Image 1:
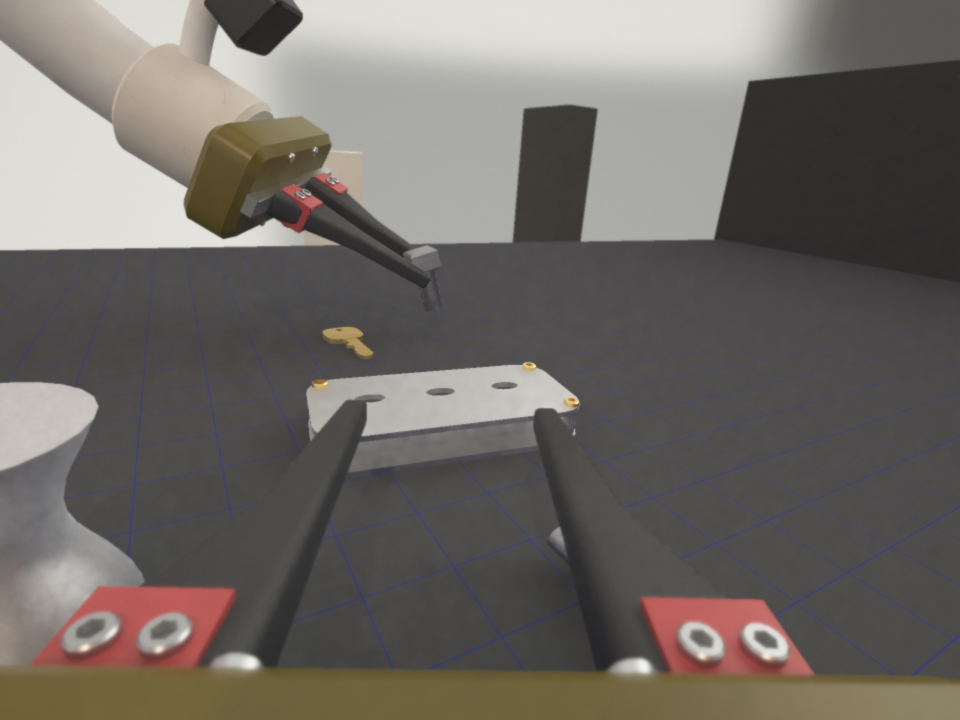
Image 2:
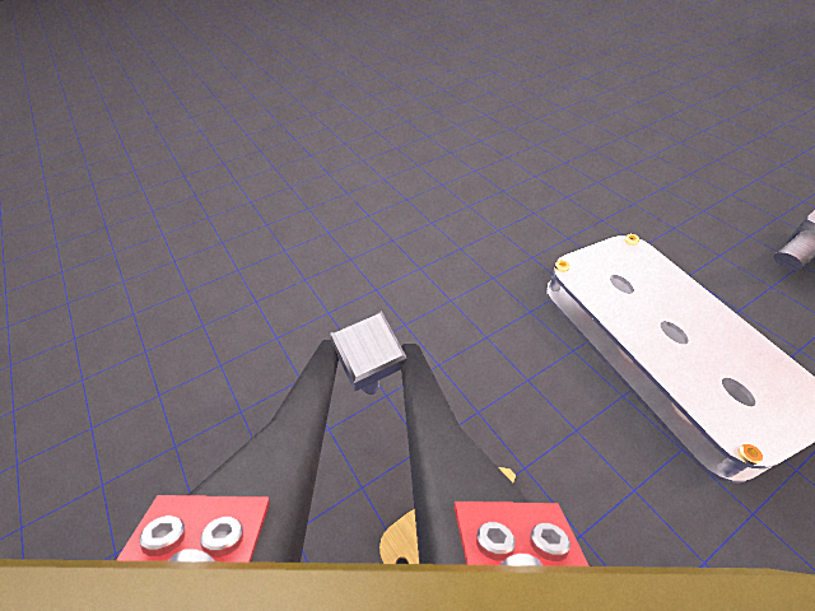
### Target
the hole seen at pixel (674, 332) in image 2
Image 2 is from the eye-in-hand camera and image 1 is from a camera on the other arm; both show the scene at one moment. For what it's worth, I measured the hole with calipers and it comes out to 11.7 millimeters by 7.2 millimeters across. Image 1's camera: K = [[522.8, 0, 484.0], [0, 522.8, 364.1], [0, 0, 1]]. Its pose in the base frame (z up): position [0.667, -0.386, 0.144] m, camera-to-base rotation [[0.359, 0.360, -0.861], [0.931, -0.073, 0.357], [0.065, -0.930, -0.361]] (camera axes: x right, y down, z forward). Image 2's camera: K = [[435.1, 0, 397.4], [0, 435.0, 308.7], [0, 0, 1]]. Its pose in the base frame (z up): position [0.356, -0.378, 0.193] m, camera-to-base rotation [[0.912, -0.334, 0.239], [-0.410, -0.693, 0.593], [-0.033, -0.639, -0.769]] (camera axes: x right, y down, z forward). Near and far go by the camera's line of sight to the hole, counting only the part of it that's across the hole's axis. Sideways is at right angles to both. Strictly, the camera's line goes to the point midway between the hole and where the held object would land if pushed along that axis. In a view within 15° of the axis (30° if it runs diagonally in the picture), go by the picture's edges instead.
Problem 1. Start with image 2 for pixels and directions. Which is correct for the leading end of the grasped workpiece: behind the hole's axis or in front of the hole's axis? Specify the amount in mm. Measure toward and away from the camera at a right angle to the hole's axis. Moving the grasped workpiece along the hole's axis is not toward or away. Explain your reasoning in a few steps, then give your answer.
Image 2: bottom at [367, 379], hole at [674, 332]
Image 1: bottom at [434, 308], hole at [440, 391]
Let g be the gap along the axis, d the offset away from image 2's camera, and s the offset to the right in image 2
s ≈ -95.1 mm
In image 2 it looks -64.8 mm out along the axis: 0.72 g + 0.65 d + 0.24 s = -64.8
In image 1 it looks 49.6 mm out along the axis: 0.91 g - 0.22 d - 0.35 s = 49.6
Solving: g = 1.8 mm, d = -66.6 mm
Answer: 66.6 mm in front
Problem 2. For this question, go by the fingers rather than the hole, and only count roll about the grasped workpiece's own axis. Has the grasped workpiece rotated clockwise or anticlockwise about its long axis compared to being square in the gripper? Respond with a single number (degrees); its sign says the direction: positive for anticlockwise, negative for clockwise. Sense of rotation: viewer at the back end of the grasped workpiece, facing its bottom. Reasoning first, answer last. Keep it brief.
Across its bottom, its midline runs from [358, 384] to [376, 375]
Square in the fingers, that would run from [357, 379] to [376, 380]
So it's rolled about 28° anticlockwise
Answer: 28
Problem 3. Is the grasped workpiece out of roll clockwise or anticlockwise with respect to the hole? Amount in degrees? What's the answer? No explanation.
3° anticlockwise
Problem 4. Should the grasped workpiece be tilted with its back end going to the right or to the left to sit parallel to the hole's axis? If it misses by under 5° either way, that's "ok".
left
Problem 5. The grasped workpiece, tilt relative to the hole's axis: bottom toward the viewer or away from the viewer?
away
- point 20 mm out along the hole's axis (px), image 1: [442, 343]
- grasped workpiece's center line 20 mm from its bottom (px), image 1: [426, 276]
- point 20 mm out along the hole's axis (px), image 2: [700, 297]
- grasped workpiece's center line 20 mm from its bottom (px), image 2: [367, 361]
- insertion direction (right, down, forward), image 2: [0.03, 0.64, 0.77]
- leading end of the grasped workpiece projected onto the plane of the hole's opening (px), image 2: [367, 382]
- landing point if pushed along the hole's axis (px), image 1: [434, 311]
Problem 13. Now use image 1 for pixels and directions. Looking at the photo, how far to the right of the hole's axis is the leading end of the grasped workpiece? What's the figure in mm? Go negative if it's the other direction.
-4.4
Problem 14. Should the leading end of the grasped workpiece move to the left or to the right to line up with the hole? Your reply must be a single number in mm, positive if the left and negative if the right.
-4.4
